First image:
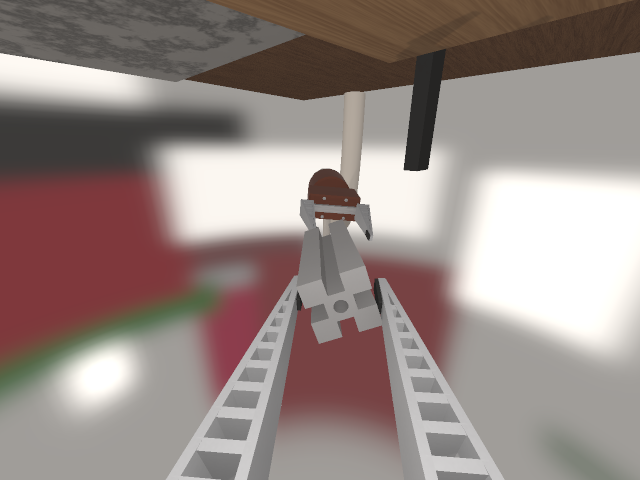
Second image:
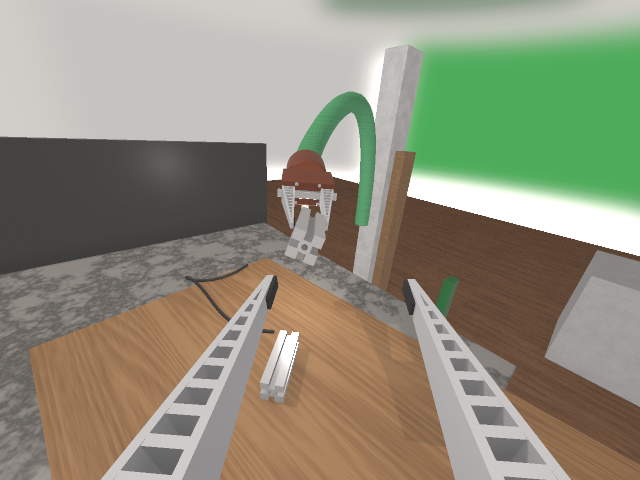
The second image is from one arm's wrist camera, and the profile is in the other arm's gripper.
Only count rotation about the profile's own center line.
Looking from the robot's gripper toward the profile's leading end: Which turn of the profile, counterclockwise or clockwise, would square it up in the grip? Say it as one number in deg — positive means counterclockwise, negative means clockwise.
-18
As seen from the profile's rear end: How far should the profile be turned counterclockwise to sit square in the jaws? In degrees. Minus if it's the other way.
-18
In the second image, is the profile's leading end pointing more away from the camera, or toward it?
toward
